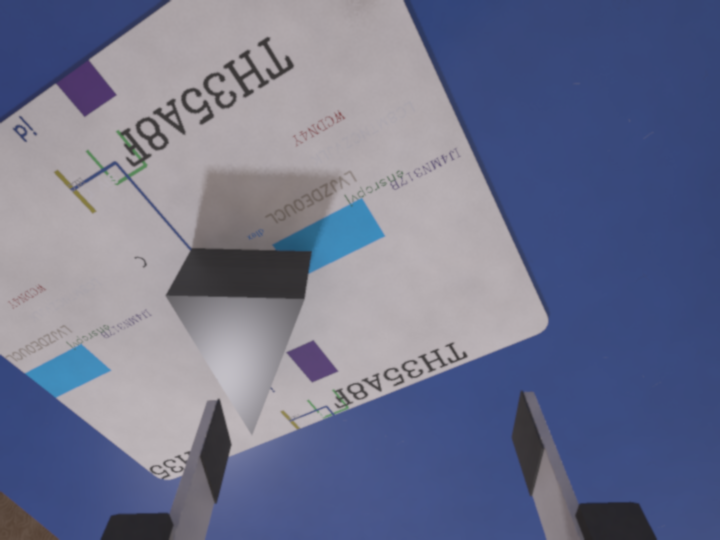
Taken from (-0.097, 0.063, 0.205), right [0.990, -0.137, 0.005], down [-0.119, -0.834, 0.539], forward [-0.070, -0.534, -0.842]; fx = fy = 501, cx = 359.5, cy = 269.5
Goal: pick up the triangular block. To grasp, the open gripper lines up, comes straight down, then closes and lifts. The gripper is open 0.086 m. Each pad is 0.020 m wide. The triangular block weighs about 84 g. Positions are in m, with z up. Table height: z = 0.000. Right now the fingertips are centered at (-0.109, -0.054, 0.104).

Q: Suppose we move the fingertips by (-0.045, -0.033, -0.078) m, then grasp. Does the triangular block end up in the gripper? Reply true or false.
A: true

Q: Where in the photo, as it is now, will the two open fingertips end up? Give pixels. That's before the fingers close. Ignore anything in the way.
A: (188, 346) and (371, 341)

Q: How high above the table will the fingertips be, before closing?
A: 0.026 m
